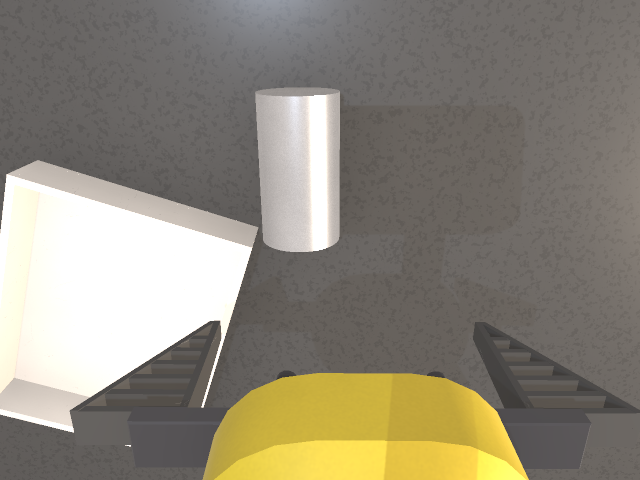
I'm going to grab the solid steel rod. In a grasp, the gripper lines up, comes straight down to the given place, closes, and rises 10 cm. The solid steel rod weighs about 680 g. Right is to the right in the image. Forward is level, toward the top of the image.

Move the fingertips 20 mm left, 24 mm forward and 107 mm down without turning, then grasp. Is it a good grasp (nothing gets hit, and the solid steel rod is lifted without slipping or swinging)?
Yes

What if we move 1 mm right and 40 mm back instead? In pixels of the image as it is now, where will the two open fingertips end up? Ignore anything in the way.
(231, 424) and (465, 425)

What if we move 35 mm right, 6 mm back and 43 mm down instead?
(325, 287) and (528, 288)
